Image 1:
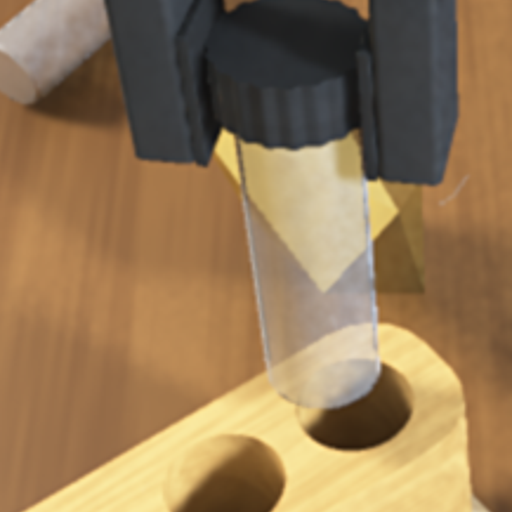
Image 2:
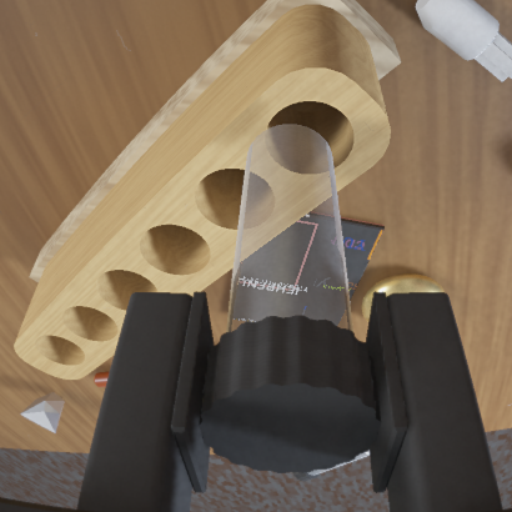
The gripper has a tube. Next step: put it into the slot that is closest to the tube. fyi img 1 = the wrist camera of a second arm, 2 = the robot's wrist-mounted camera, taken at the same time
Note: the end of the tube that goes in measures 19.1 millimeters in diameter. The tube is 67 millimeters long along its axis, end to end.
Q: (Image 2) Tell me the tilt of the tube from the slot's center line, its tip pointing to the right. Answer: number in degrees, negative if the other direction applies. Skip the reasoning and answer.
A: -1
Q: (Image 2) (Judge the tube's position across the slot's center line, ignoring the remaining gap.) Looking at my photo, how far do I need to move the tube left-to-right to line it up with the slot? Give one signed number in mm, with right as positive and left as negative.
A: +4.5 mm
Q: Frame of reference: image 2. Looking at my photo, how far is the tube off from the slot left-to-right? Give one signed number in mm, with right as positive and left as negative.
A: -4.5 mm
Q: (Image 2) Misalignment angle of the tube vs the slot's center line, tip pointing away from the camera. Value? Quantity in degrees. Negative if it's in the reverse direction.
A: +5
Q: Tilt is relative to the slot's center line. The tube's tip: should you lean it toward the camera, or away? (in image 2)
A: toward
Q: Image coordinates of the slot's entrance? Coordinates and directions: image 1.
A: [355, 403]
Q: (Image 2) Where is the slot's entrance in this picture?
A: [309, 139]
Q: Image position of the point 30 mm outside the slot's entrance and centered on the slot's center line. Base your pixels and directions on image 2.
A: [310, 227]
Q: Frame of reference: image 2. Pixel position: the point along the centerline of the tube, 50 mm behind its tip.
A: [289, 334]
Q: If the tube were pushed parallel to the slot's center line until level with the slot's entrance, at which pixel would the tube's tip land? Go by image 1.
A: [329, 401]
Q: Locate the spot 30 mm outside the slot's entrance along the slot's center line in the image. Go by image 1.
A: [336, 288]
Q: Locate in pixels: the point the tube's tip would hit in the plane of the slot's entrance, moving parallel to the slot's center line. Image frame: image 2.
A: [290, 139]
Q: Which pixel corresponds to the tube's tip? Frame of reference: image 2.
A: [289, 159]
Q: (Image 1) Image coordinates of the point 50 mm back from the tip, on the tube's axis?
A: [299, 138]
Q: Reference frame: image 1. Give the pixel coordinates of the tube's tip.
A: [324, 371]
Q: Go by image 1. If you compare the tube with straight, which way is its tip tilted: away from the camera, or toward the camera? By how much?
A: Toward the camera, 4 degrees
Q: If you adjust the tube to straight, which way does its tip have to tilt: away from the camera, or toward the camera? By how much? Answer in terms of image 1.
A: Away from the camera, 4 degrees
